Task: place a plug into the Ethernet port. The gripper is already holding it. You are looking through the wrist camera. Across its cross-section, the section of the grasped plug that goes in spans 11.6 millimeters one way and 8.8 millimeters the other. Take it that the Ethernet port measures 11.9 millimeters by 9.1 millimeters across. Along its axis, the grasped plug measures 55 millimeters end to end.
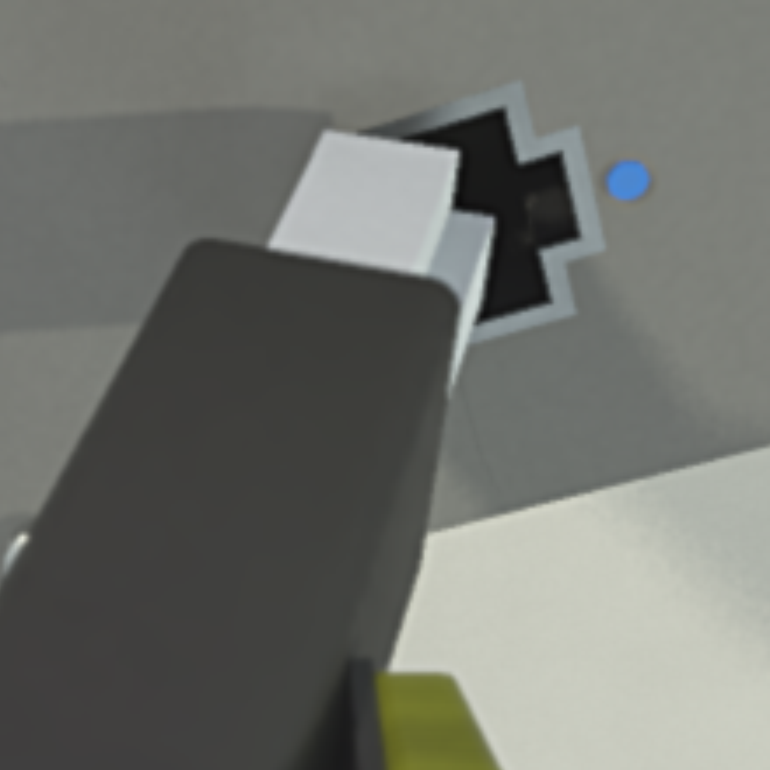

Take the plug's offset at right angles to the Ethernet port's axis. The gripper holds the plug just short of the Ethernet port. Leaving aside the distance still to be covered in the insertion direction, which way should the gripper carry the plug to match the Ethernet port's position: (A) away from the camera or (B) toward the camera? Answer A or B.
A
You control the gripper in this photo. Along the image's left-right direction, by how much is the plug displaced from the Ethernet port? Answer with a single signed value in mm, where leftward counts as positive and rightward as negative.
+4 mm
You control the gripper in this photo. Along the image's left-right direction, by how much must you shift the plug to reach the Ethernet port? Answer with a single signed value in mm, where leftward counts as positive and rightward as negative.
-4 mm
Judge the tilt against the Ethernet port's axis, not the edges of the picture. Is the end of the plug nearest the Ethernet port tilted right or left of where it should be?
right
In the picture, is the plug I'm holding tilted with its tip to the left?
No
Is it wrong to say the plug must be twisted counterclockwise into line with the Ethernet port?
No
